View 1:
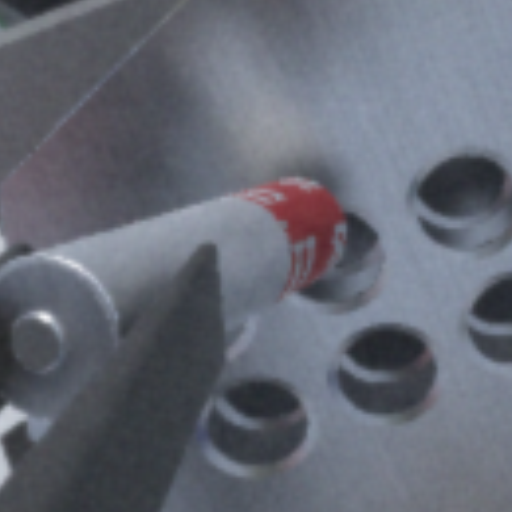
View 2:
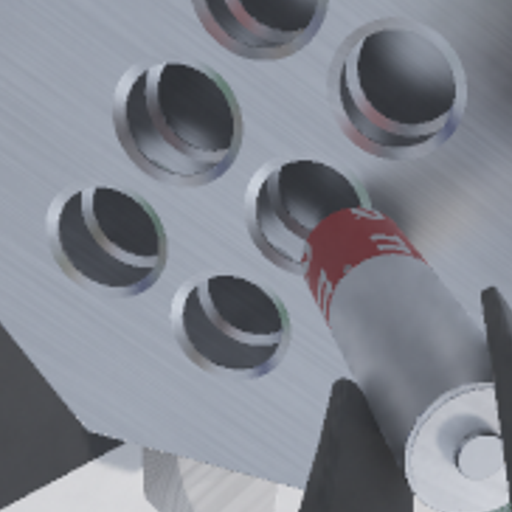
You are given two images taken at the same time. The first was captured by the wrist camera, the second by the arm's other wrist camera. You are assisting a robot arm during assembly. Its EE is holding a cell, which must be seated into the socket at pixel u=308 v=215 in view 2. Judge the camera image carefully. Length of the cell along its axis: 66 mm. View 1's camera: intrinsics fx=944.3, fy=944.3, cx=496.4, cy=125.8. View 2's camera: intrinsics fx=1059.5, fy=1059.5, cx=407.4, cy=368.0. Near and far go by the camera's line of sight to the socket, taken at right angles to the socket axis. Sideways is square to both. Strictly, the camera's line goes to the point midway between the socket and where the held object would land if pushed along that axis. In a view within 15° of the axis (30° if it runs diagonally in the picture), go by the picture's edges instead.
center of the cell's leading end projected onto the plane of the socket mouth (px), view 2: [361, 244]
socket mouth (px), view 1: [331, 259]
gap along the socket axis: 7 mm
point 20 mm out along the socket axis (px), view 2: [279, 257]
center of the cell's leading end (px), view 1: [297, 229]
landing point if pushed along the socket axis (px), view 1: [300, 214]
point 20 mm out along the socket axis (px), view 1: [327, 311]

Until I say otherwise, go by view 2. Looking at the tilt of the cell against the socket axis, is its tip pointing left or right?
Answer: left

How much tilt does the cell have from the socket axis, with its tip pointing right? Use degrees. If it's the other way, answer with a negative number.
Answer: -20

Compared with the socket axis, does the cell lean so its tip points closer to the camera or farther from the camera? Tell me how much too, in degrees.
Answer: farther, 13°

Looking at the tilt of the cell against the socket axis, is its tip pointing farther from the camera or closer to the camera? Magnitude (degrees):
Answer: farther, 13°
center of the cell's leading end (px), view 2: [354, 258]

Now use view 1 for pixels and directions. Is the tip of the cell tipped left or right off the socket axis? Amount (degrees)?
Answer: right, 22°

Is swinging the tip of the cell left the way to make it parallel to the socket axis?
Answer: yes
